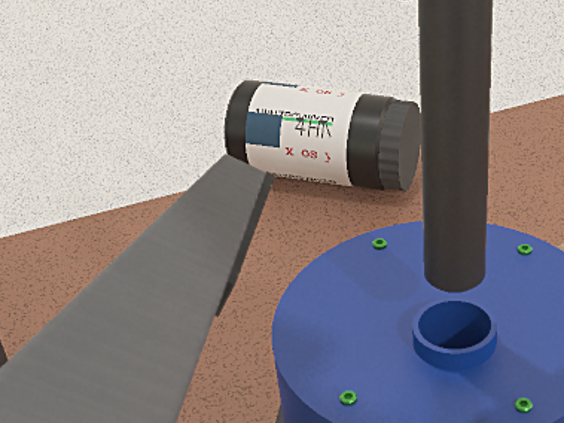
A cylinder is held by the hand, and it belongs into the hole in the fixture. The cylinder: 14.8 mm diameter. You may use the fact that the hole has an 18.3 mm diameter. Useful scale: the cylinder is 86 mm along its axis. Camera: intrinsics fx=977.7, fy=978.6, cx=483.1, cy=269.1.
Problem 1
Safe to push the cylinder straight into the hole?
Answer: Yes. It's lined up and straight, so slide it straight in.

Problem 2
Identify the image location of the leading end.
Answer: (454, 277)

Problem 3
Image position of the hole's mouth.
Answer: (454, 324)

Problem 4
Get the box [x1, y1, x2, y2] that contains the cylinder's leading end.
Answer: [430, 263, 478, 292]

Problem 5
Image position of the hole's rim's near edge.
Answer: (454, 349)

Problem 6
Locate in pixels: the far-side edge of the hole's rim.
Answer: (454, 300)

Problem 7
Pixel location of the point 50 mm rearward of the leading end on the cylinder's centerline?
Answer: (455, 91)

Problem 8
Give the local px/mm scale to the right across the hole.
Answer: 4.0

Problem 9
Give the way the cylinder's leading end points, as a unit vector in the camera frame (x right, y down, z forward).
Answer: [-0.02, 0.78, 0.62]

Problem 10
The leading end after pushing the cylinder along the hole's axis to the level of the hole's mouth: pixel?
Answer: (454, 323)
